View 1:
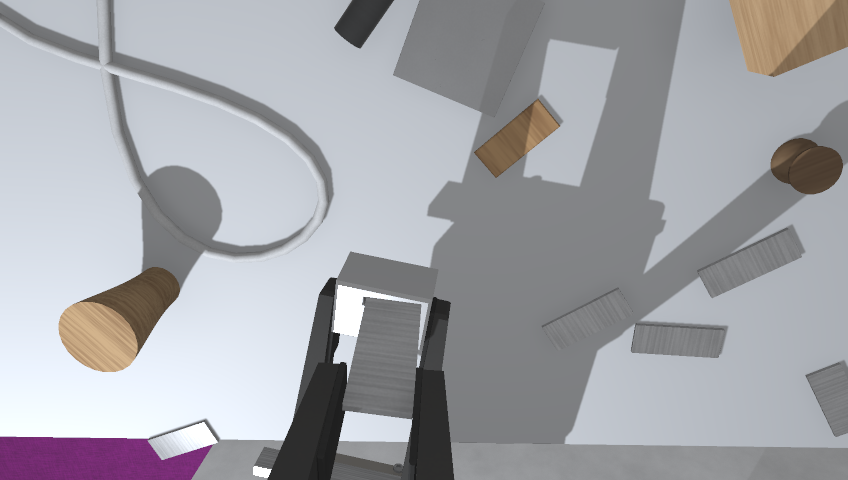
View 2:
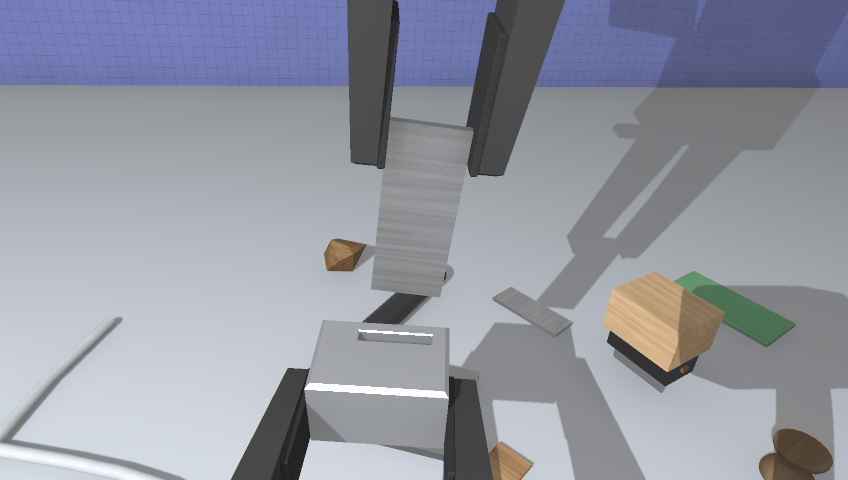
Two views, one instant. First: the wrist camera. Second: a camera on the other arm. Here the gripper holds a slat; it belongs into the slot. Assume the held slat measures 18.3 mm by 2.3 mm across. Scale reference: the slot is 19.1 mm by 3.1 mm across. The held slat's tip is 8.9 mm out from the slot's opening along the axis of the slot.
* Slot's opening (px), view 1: (389, 306)
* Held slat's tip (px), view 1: (393, 302)
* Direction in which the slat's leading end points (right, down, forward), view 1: [0.04, -0.49, 0.87]
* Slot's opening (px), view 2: (395, 337)
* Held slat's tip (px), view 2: (405, 291)
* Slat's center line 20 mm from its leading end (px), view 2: (415, 230)
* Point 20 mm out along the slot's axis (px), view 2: (396, 279)
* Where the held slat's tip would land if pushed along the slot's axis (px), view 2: (405, 315)
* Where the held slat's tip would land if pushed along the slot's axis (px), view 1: (398, 288)

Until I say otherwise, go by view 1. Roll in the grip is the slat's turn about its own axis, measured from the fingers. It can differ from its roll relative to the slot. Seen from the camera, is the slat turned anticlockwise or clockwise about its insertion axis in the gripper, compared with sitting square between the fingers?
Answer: Clockwise

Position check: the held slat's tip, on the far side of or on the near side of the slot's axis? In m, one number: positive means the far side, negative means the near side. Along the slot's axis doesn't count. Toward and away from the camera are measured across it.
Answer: -0.0085

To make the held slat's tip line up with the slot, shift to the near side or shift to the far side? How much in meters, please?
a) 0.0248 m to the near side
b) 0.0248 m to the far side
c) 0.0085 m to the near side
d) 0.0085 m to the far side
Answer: d

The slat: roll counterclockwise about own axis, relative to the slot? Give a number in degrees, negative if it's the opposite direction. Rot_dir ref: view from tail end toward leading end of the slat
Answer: 1

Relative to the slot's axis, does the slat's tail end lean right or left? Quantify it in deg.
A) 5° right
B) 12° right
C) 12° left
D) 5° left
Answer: A

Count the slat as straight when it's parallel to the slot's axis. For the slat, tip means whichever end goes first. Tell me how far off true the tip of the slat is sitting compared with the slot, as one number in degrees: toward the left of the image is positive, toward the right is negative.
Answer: 5°

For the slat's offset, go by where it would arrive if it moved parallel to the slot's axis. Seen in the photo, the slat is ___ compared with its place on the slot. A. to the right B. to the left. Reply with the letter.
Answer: A

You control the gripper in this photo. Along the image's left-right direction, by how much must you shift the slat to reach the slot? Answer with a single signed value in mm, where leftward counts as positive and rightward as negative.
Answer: +0.9 mm
